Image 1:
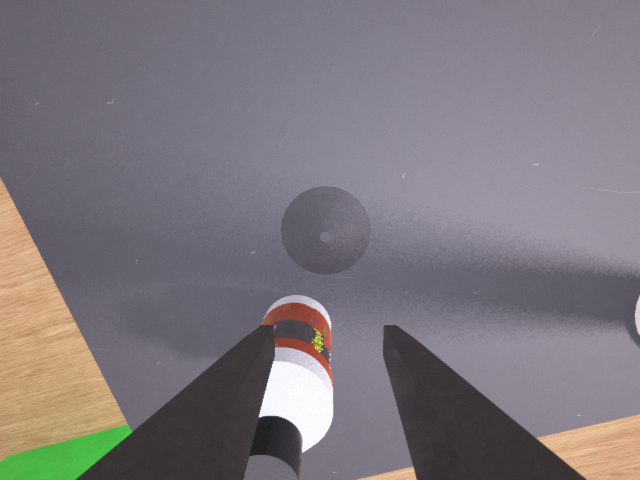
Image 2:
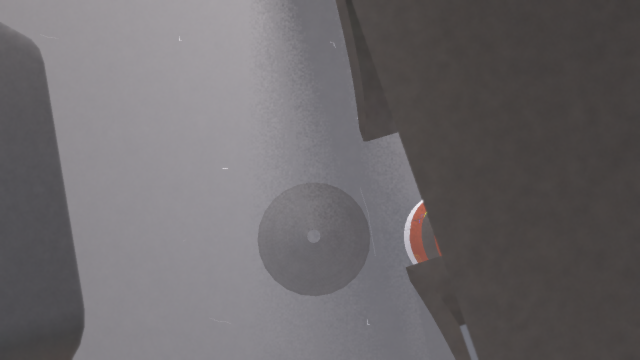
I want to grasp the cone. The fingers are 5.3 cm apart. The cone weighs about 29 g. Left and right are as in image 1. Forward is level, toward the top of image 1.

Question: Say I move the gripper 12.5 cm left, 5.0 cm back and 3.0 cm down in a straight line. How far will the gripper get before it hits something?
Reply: About 3.6 cm
